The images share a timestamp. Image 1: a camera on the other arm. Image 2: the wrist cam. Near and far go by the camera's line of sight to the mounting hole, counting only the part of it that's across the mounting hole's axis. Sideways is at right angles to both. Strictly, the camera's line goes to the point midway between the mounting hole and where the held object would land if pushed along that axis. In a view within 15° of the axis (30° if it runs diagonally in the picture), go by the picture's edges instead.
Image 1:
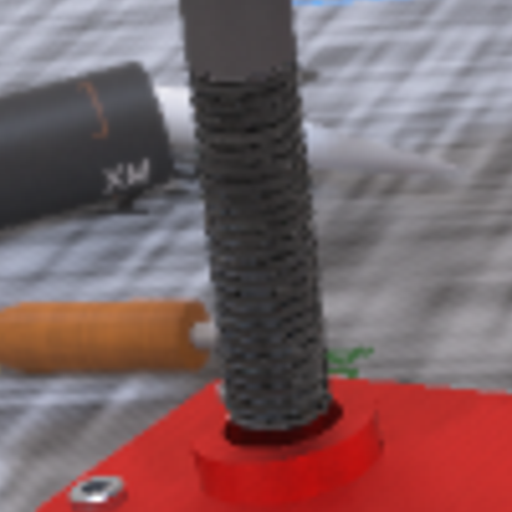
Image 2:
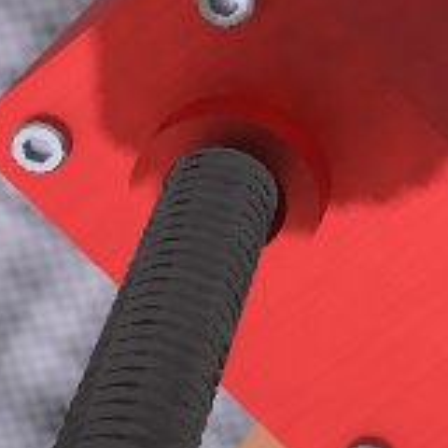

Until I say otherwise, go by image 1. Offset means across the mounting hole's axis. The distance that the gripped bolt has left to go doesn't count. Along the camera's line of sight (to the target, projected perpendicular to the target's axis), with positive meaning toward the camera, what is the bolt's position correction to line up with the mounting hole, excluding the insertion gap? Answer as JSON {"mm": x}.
{"mm": 2}

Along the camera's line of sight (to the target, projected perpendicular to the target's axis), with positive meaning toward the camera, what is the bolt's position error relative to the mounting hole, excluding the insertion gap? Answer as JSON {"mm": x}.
{"mm": -2}

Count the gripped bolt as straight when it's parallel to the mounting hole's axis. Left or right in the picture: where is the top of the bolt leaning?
Right

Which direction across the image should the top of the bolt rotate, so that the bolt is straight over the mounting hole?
Left

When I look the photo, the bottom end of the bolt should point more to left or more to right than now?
right

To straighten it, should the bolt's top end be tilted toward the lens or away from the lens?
Away from the lens, 8 degrees.
